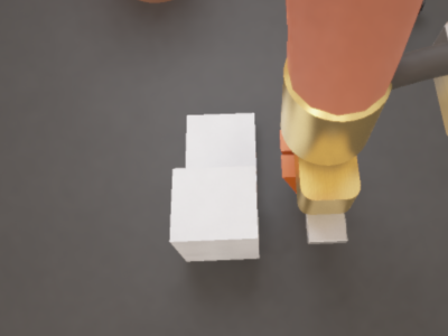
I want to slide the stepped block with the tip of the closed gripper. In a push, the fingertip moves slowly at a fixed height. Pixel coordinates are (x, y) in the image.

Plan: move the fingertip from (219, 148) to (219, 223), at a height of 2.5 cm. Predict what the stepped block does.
It slides along with almost no turn.
